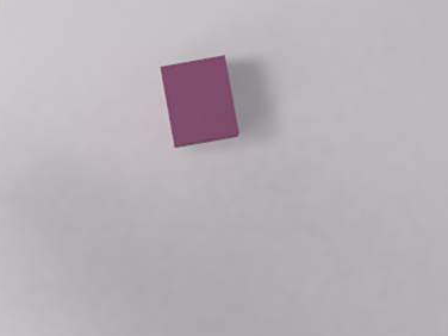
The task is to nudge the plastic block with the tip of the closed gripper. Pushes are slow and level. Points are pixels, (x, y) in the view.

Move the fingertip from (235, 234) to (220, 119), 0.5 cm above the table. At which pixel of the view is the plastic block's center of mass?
(199, 102)

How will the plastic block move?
It slides, and turns counterclockwise by about 15° (seen from above).
